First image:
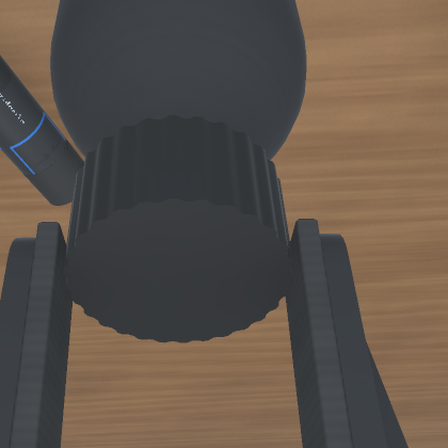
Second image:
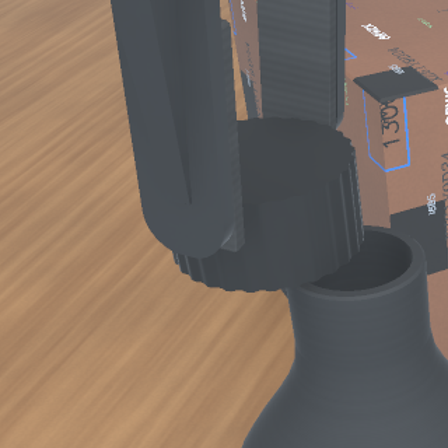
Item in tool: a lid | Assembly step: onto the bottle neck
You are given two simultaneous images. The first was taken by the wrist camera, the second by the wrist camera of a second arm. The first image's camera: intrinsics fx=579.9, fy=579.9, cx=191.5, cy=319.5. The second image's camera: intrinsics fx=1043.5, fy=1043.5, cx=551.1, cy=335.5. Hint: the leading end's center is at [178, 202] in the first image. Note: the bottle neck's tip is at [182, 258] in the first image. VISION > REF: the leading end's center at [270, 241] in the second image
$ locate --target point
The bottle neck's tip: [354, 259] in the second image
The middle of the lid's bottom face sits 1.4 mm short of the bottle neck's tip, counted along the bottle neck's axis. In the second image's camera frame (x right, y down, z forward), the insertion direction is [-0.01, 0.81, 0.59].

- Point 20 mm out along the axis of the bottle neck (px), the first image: [185, 375]
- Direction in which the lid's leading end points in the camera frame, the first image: [-0.02, -0.82, 0.57]
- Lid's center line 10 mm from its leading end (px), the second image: [259, 178]
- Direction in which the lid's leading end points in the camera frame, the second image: [-0.01, 0.81, 0.59]
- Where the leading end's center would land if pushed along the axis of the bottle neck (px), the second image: [271, 249]
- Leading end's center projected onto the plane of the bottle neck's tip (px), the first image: [177, 195]
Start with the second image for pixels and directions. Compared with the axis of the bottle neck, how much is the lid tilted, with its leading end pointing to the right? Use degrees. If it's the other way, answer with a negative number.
0
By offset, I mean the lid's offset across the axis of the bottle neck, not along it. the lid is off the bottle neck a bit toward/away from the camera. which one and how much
away, 5.5 mm
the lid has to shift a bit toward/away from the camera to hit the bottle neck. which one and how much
toward, 5.5 mm
